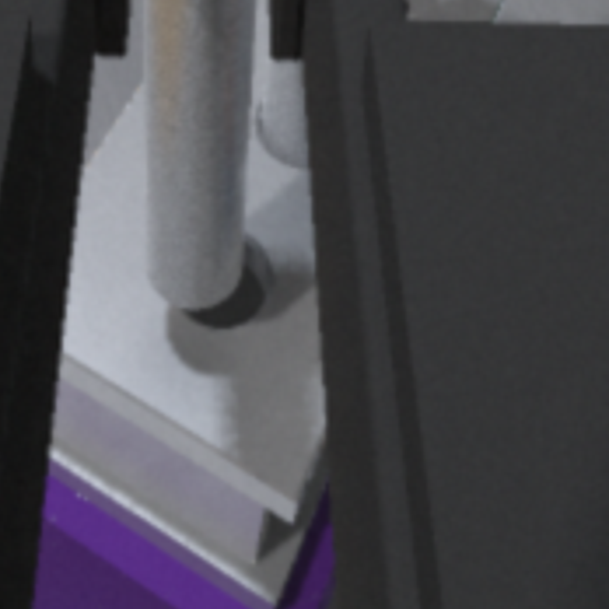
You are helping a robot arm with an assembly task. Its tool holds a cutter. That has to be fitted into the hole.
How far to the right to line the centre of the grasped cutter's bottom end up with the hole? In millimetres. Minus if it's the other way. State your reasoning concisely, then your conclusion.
Lower end at (193,267), hole at (221,277)
Gap along the axis ≈ 10.1 mm
Pushed straight in, it lands at (189,317)
Its miss has a component of 28.5 px to the left
Scale that way ≈ 9.43 px/mm
Offset = 28.5 / 9.43 = 3.0 mm
Answer: 3.0
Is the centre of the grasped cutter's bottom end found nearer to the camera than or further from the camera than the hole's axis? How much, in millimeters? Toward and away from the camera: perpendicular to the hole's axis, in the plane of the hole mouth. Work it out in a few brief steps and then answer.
Lower end at (193,267), hole at (221,277)
Gap along the axis ≈ 10.1 mm
Pushed straight in, it lands at (189,317)
Its miss has a component of 44.1 px nearer to the camera
Scale that way ≈ 9.66 px/mm
Offset = 44.1 / 9.66 = 4.6 mm
Answer: nearer, 4.6 mm
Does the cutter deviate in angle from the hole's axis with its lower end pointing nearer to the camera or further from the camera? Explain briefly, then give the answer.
Lower end at (193,267)
30 mm back along its center line: (198,59)
If it were straight, that would be at (209,86)
The difference has a component of 26.8 px further from the camera
At about 10.01 px/mm, that's 26.8 / 10.01 = 2.7 mm
Its back end leans asin(2.7 / 30) = 5° that way, so its lower end points nearer to the camera
Answer: nearer
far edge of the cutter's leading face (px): (197,231)
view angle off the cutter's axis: 33°
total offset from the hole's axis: 5.5 mm
